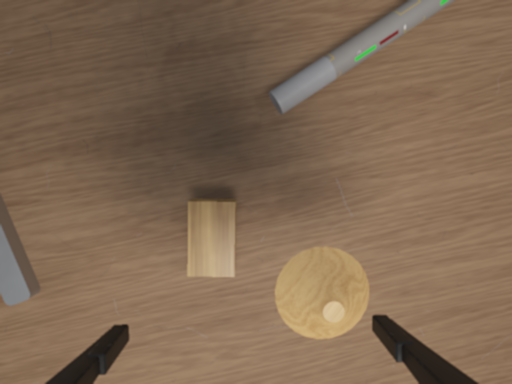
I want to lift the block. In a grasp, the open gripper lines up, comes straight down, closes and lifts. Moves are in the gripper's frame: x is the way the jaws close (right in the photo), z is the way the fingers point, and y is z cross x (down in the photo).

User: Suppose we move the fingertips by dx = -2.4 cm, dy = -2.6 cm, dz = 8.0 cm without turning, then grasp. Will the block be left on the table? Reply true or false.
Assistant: false

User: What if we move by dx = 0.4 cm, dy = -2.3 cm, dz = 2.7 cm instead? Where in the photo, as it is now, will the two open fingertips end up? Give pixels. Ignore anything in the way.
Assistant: [157, 256] and [357, 250]

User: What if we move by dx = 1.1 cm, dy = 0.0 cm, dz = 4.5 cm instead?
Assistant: [181, 288] and [359, 282]

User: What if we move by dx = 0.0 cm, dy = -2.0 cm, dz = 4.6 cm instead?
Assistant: [160, 252] and [337, 247]

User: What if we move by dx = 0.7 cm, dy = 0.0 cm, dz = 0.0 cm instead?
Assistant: [148, 331] and [389, 322]
